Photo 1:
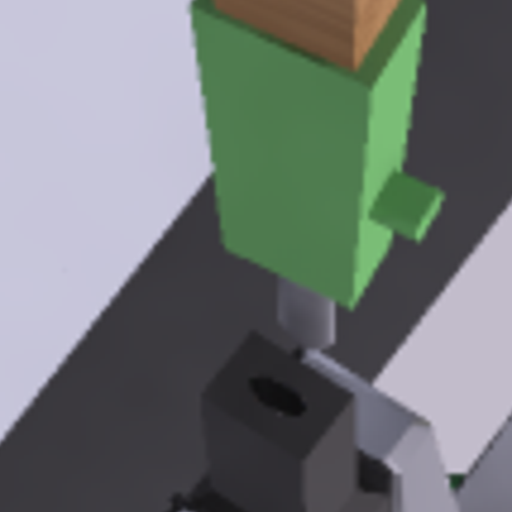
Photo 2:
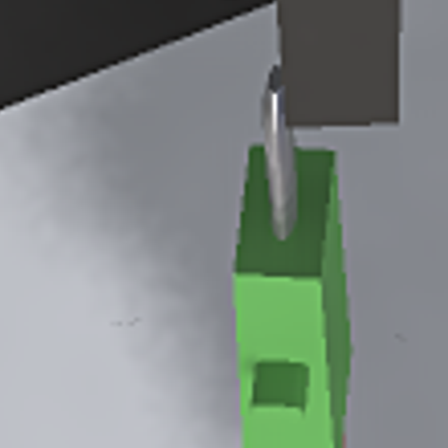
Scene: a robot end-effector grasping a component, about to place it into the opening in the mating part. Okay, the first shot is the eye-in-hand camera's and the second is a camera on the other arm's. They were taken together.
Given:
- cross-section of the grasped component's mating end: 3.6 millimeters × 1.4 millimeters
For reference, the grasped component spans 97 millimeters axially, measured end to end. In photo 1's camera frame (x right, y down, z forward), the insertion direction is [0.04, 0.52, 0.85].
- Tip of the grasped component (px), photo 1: [306, 344]
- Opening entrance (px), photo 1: [277, 395]
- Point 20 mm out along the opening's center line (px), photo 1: [266, 227]
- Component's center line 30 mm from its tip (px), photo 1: [307, 76]
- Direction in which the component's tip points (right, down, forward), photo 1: [0.02, 0.51, 0.86]
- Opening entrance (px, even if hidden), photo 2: [339, 58]
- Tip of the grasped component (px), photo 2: [275, 78]
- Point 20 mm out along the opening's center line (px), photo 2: [344, 261]
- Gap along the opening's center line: 2 mm
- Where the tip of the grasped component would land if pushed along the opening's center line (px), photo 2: [274, 60]
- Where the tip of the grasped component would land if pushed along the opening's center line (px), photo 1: [307, 356]
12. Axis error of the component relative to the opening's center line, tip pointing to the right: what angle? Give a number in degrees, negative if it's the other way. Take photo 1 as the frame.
-1
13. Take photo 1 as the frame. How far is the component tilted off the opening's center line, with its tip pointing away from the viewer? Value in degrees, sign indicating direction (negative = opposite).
1
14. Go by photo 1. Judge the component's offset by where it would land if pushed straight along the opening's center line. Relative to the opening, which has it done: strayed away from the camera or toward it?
away
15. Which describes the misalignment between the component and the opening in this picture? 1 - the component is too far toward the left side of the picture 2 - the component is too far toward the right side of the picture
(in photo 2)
1
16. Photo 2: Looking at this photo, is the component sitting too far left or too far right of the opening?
It's sitting too far left.
